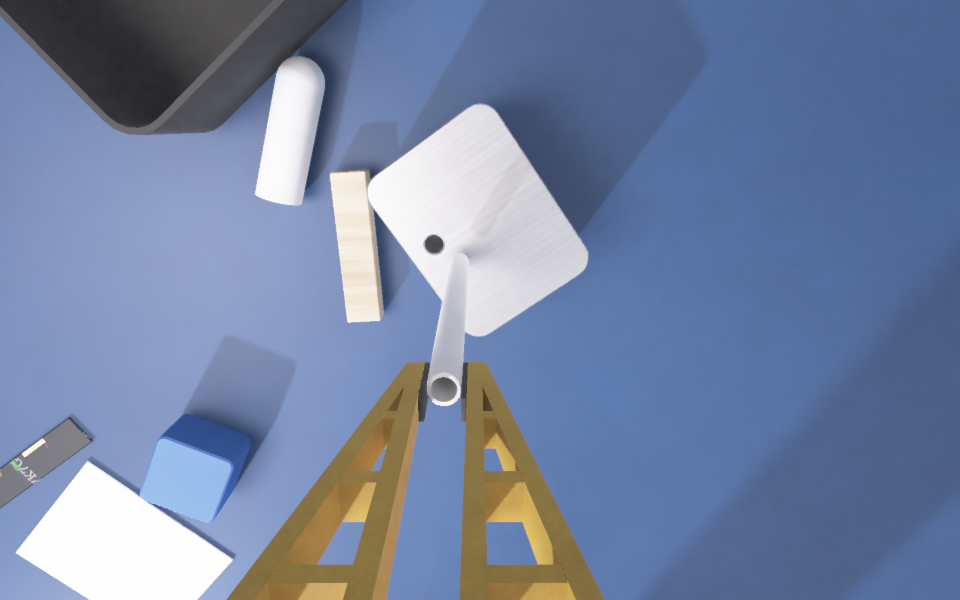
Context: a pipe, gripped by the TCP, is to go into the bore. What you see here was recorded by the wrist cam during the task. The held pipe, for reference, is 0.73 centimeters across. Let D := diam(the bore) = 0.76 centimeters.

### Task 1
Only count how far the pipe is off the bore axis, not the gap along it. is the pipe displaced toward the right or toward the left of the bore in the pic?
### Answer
toward the right
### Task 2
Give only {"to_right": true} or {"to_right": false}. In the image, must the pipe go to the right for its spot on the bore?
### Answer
{"to_right": false}
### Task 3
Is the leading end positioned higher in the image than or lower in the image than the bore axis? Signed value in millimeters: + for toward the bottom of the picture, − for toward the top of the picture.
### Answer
5.6
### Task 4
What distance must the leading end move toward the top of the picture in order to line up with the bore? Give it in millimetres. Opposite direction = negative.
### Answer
5.6
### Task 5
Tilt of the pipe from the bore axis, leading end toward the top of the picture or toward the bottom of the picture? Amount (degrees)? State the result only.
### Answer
0 deg
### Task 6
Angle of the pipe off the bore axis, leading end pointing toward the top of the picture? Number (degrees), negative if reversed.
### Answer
0
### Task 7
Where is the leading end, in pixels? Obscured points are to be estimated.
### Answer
(459, 262)
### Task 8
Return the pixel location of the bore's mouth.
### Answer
(434, 244)
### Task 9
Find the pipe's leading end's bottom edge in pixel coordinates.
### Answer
(459, 271)
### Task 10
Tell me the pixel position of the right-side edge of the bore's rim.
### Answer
(443, 244)
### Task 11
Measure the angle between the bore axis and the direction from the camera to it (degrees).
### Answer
11
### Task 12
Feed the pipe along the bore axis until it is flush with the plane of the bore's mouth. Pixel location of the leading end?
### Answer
(459, 258)
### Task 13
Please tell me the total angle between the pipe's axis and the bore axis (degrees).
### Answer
0
